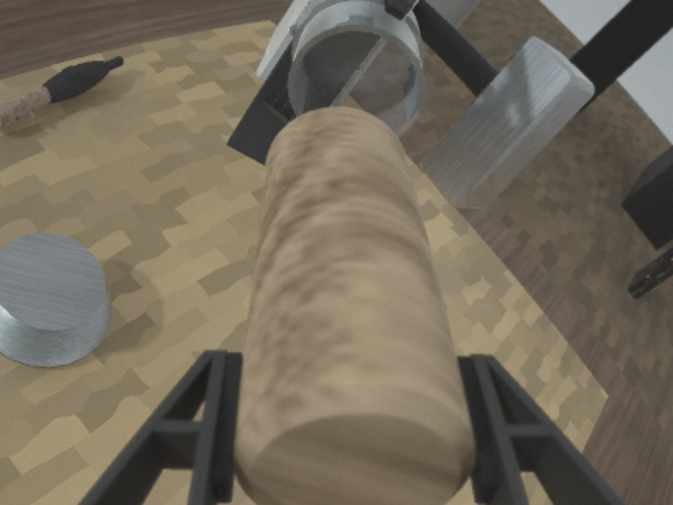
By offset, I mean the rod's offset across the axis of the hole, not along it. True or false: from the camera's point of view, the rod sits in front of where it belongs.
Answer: False

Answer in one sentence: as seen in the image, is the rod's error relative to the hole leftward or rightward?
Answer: Its error is leftward.

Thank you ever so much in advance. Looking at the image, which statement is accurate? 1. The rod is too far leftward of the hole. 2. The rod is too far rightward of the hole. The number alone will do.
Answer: 1

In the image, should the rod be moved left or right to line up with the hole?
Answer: Right

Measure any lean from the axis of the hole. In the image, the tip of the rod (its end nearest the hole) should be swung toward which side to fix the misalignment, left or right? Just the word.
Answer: right

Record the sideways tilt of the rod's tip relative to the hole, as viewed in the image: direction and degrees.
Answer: Left, 4°

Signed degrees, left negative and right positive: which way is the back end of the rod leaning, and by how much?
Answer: +4°
